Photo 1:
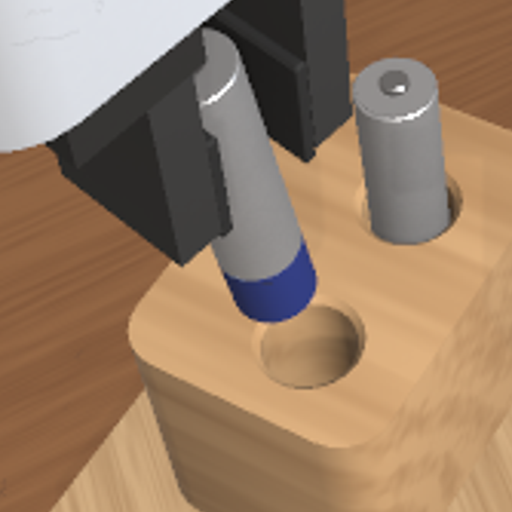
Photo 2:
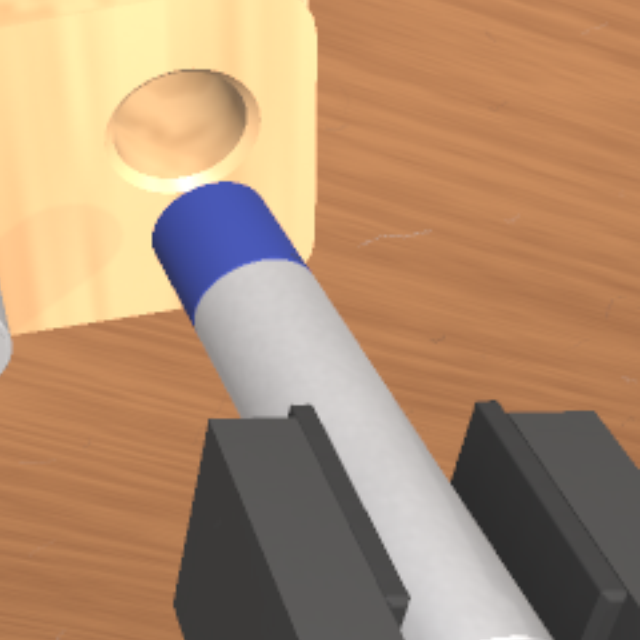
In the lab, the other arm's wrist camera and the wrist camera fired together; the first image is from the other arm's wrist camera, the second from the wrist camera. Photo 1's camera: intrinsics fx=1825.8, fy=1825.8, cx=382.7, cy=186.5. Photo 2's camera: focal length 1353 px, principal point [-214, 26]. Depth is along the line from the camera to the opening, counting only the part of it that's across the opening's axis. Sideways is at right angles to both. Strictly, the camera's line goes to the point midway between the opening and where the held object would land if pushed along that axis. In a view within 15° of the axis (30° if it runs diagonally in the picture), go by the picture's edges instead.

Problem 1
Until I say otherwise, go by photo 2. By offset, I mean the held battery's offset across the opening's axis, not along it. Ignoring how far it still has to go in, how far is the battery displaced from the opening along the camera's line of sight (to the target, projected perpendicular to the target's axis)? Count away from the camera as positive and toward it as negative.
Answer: +3.6 mm

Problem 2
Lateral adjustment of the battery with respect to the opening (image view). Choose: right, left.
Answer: Right

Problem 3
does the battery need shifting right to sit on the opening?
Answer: yes

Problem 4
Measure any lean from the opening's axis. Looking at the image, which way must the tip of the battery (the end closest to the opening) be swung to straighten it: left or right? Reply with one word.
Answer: right

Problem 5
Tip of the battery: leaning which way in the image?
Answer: Left
